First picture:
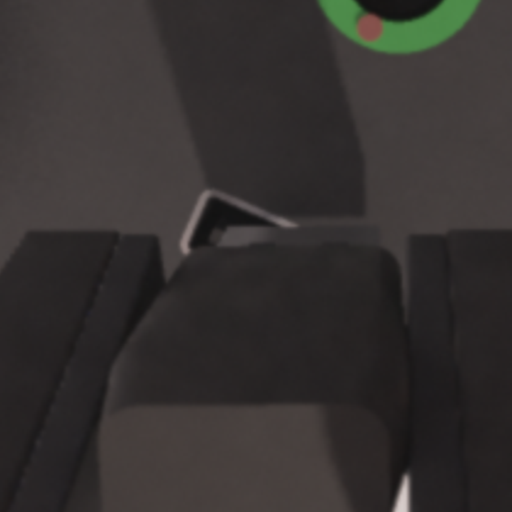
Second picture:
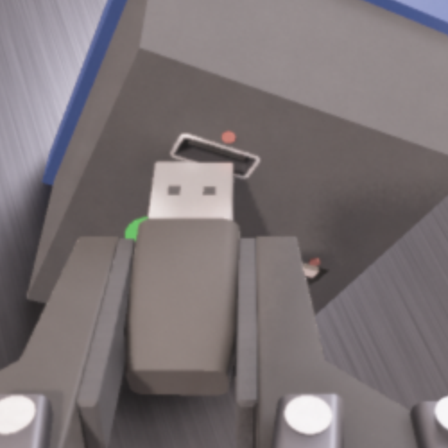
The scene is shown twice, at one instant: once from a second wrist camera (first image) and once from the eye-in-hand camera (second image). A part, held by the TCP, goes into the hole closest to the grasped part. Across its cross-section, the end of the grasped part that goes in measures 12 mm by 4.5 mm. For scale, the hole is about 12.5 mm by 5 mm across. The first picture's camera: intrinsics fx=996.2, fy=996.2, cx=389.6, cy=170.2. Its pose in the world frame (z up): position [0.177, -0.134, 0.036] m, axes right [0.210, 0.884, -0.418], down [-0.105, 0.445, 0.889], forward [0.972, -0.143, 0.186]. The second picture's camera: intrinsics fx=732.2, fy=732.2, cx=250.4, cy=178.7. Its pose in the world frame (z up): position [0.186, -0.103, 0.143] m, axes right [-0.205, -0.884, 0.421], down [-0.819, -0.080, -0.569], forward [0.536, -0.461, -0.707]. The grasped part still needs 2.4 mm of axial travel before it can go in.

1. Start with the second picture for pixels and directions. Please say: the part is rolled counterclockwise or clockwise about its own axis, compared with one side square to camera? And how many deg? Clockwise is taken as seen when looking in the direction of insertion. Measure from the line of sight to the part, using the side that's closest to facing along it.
counterclockwise, 6.3°

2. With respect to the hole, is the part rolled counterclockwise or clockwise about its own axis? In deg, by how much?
counterclockwise, 24.9°

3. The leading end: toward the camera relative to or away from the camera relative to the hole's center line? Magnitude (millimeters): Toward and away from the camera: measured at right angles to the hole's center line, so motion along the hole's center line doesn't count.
away, 1 mm

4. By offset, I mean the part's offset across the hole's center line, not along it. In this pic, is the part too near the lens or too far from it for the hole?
Too far
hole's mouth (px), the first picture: [268, 252]
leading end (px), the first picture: [304, 253]
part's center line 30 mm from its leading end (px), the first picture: [258, 432]
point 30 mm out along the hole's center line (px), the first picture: [204, 421]
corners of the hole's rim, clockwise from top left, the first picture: [208, 193], [352, 255], [327, 309], [185, 248]
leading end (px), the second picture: [195, 170]
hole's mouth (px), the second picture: [215, 156]
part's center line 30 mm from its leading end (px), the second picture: [180, 347]
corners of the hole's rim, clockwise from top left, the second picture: [184, 135], [257, 158], [244, 176], [172, 154]
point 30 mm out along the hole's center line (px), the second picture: [205, 328]
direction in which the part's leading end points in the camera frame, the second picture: [0.01, -0.78, 0.63]
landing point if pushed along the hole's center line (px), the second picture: [195, 159]
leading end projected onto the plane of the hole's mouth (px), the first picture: [307, 244]
